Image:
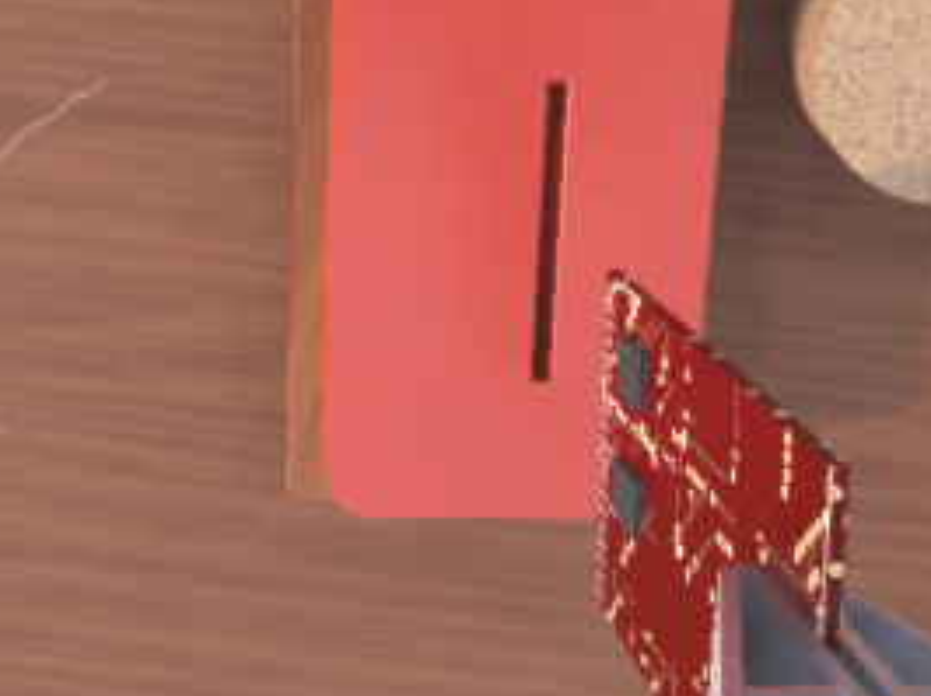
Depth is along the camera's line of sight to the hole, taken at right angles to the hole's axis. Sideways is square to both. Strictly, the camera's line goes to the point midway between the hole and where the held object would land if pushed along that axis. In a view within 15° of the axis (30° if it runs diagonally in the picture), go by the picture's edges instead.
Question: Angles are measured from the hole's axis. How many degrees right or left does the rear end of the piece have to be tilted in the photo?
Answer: 5° left.
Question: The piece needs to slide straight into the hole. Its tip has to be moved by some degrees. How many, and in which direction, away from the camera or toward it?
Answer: 5 degrees, toward the camera.
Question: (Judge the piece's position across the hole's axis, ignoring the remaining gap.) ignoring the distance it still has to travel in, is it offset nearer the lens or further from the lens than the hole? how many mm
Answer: further from the lens, 16.1 mm
